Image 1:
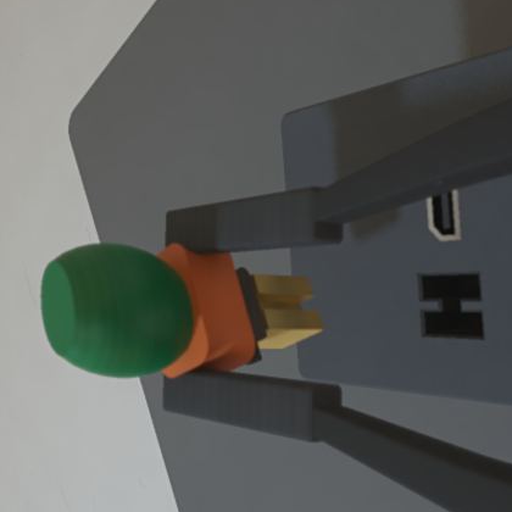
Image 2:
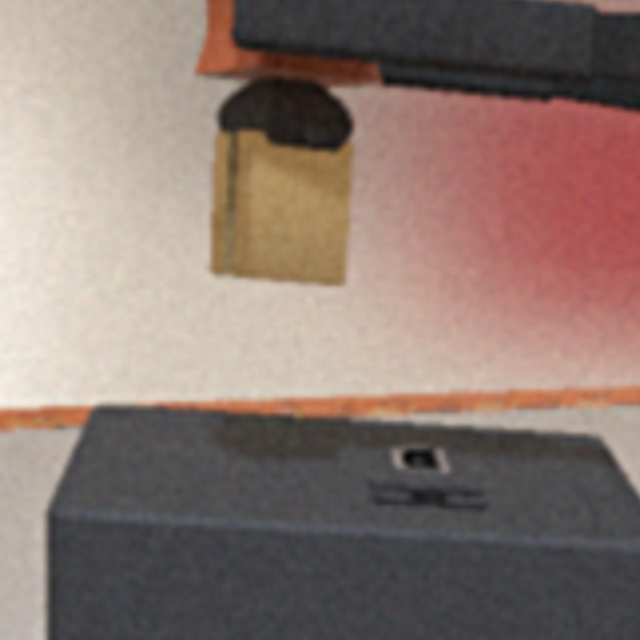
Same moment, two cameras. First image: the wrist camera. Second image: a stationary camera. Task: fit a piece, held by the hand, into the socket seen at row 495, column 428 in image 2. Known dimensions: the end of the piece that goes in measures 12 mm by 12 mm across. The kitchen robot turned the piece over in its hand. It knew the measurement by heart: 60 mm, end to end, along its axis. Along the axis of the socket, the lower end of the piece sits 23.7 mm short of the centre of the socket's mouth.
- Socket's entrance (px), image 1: [449, 305]
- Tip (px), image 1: [296, 313]
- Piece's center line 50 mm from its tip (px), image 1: [101, 308]
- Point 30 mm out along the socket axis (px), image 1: [348, 319]
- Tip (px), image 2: [277, 281]
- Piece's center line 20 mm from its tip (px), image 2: [285, 98]
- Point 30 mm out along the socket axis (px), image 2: [443, 237]
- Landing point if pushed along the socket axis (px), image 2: [270, 485]
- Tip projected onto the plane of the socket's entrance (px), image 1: [372, 303]
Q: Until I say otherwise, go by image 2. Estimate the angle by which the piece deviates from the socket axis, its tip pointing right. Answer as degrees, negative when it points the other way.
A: -1
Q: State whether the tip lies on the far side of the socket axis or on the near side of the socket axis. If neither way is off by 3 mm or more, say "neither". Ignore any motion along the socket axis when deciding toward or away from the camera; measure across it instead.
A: neither
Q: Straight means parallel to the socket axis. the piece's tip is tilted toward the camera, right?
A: yes
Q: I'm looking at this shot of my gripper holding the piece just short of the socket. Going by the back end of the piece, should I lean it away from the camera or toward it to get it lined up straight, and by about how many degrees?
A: Toward the camera, 6°
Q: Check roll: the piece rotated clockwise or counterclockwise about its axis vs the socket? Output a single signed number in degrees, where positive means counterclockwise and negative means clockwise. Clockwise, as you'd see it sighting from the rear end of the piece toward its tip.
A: 22
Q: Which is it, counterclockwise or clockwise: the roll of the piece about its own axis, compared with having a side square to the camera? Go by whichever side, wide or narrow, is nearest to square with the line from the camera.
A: Counterclockwise
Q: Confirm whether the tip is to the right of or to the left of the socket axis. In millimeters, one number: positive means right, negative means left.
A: -19
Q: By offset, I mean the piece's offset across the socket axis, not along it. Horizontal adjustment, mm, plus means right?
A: 19 mm
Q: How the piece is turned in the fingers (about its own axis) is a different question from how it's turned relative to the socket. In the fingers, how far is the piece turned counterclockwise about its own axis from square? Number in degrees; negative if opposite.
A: 22
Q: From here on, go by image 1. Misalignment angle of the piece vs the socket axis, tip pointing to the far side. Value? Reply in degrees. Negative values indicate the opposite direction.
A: 2
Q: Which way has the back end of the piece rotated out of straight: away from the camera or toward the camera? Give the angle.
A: Toward the camera, 2°
